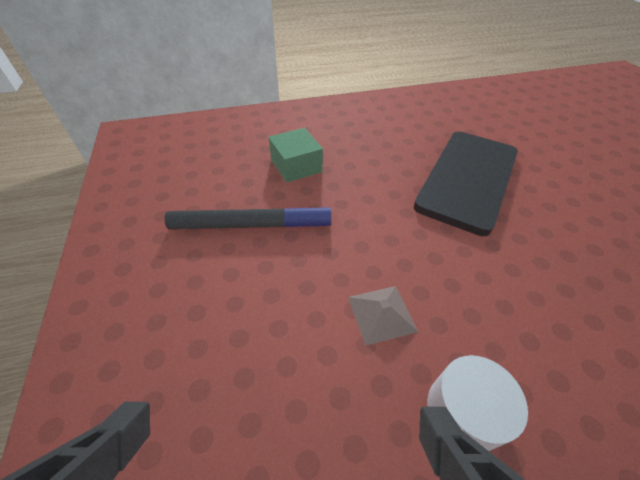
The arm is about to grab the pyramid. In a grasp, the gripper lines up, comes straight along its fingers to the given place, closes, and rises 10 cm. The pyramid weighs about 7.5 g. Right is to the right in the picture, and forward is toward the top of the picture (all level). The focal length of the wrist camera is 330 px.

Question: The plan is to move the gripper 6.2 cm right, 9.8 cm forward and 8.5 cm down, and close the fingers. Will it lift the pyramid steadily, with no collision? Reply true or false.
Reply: false

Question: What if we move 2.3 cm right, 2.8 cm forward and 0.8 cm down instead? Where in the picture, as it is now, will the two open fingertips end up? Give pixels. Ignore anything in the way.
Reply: (241, 346) and (459, 350)

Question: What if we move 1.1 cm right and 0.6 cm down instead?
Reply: (189, 423) and (447, 427)

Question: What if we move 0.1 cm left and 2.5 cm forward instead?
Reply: (169, 343) and (402, 347)

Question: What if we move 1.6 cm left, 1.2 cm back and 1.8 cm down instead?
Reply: (112, 470) and (367, 475)

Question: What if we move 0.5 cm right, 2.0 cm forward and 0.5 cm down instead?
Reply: (188, 361) and (419, 365)

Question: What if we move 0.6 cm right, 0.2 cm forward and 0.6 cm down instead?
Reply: (176, 418) and (430, 422)
